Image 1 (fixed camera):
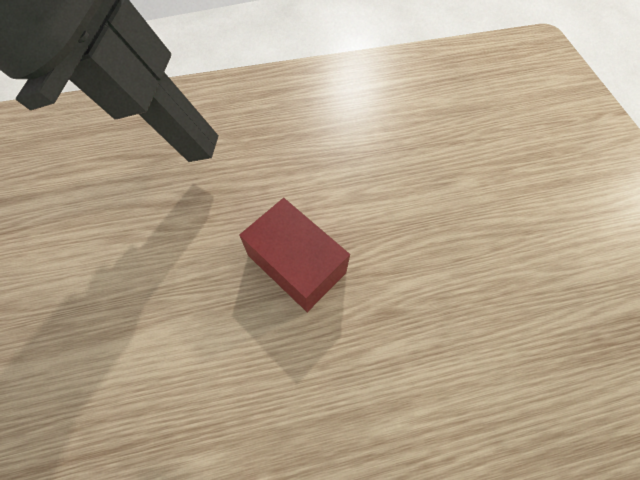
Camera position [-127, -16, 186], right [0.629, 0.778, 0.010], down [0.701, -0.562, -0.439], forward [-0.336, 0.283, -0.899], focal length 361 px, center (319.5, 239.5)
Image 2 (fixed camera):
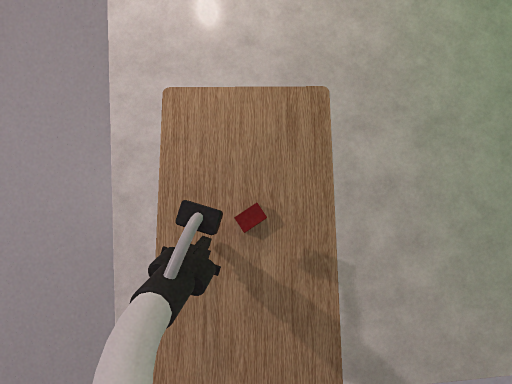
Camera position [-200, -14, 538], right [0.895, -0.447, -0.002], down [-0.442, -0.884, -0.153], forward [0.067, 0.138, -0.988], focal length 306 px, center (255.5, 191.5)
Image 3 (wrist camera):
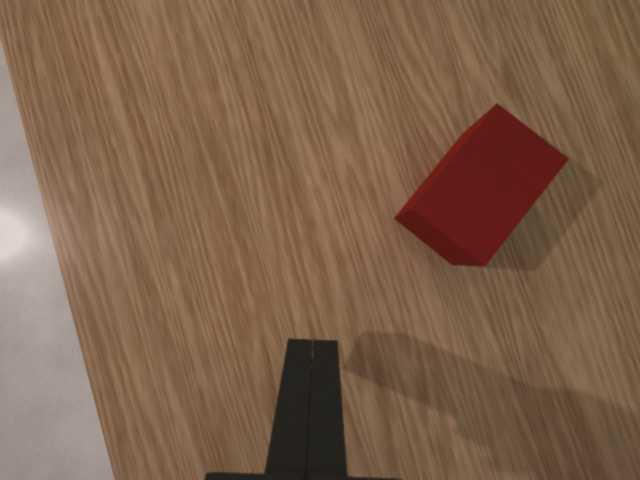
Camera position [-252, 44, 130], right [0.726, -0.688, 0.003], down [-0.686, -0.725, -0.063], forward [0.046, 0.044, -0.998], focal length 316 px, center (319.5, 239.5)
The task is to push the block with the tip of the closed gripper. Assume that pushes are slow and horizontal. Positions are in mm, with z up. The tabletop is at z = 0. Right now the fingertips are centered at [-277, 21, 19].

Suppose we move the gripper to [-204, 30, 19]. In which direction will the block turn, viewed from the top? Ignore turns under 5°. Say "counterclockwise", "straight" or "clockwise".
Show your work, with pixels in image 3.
The push goes from [312, 359] to [444, 195].
In image 3, it goes mostly up.
The center of mass is at [472, 191]. Projected to the push's height, it's at [480, 188].
The push's line passes left of the center of mass.
Pushing up, left of the center of mass, turns it clockwise.
Answer: clockwise
